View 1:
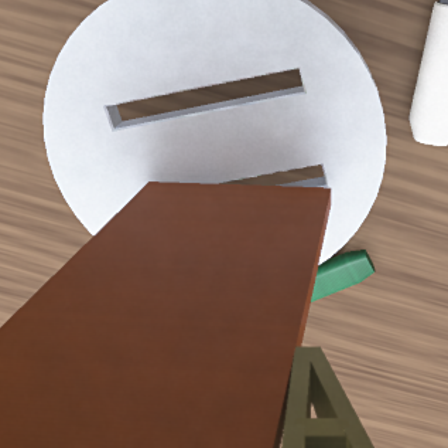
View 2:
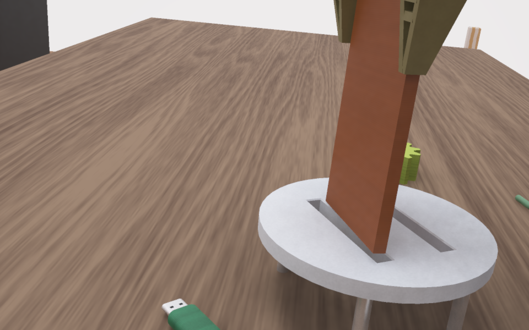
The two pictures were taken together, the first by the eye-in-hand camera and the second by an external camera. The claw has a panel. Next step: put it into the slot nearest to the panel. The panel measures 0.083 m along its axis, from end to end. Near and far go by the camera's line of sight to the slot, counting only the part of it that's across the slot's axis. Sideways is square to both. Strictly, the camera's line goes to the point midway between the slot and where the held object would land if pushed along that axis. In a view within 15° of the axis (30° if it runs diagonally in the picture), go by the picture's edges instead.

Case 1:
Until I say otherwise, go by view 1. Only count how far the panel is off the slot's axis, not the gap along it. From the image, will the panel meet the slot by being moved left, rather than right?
Yes

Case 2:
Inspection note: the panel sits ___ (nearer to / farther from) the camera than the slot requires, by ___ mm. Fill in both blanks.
Nearer to, 2.0 mm

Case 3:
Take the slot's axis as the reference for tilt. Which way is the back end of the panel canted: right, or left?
It's canted left.

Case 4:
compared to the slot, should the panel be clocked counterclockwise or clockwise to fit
counterclockwise

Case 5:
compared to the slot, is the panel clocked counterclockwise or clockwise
clockwise

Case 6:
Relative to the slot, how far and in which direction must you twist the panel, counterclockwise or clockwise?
Twist it 12° counterclockwise.
